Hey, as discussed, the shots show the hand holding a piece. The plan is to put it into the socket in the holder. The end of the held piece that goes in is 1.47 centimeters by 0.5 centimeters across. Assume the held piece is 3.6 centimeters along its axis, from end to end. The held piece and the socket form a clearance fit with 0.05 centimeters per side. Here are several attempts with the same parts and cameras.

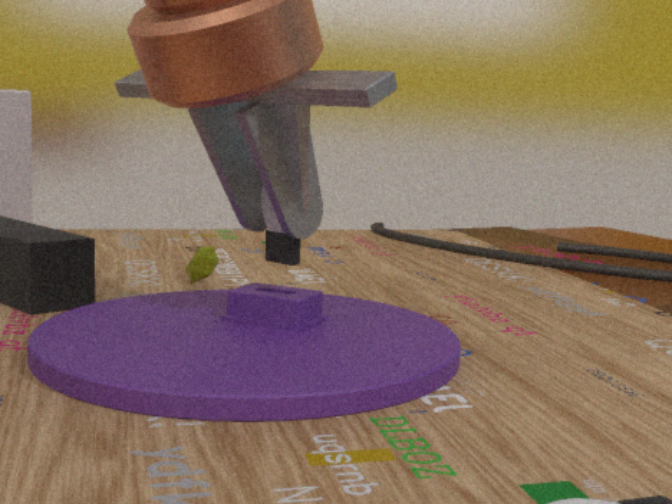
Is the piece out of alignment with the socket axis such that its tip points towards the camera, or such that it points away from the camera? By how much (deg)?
0°
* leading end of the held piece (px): (282, 262)

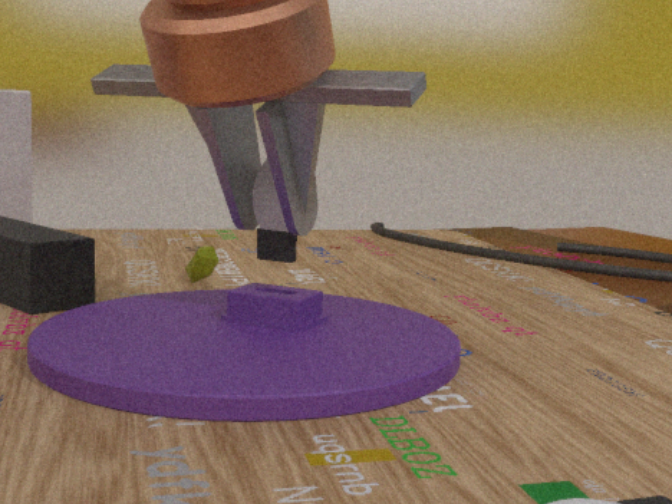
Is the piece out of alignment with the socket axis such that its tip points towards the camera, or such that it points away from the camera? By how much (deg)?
0°
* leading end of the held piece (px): (276, 260)

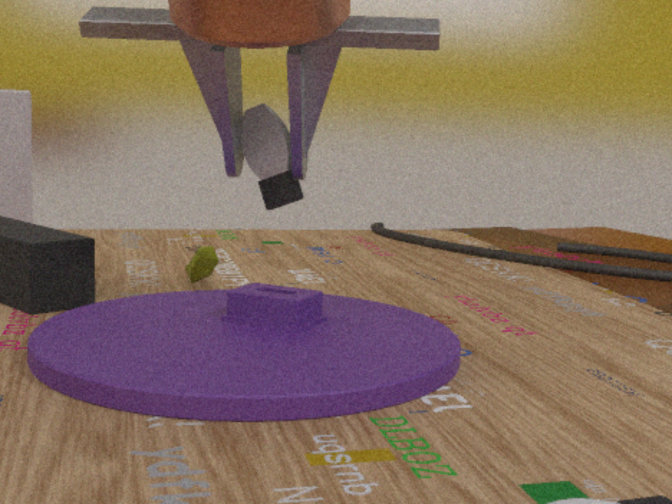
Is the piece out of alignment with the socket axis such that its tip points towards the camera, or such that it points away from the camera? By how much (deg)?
towards, 11°
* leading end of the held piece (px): (285, 204)

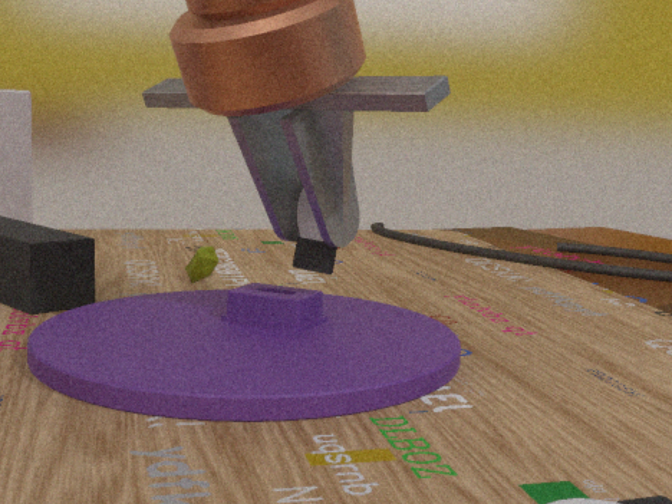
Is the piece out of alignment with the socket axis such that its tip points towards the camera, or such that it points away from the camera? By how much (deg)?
towards, 8°
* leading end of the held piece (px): (312, 270)
